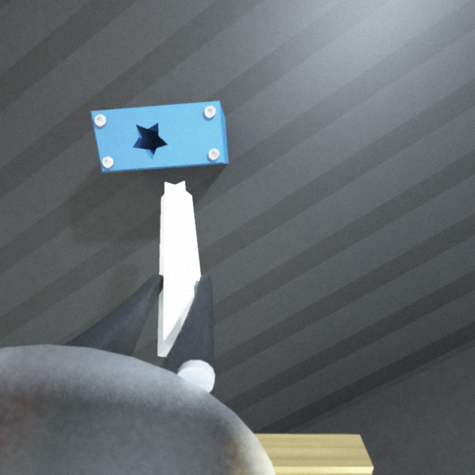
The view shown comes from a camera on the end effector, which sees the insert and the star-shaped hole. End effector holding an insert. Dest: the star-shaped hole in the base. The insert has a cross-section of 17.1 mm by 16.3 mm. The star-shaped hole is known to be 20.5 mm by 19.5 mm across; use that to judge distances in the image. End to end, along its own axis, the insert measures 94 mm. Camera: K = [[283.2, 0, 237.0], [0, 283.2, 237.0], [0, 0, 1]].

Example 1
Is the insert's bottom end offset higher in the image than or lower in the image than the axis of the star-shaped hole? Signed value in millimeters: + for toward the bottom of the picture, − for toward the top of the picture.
28.4
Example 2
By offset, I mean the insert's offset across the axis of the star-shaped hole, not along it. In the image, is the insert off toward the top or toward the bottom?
Bottom
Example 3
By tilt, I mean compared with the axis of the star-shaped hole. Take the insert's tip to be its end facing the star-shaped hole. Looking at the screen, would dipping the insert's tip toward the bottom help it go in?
Yes
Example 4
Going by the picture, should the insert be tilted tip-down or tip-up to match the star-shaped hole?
tip-down
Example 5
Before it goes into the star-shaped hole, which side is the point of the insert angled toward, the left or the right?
It's angled toward the left.
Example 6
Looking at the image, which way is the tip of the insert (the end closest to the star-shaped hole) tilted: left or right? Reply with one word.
left
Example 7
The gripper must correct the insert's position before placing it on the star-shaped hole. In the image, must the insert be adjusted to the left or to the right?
To the left
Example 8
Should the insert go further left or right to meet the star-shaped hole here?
left
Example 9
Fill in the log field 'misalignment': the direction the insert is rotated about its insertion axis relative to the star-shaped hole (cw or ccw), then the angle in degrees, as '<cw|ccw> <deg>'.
cw 4
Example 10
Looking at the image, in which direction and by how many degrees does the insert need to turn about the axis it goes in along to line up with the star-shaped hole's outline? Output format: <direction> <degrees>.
counterclockwise 4
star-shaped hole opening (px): (149, 139)
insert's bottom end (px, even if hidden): (176, 191)
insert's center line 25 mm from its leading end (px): (177, 219)
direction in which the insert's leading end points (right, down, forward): [-0.18, -0.68, 0.71]
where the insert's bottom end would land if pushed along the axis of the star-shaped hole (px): (178, 190)
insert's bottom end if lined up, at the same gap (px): (145, 139)
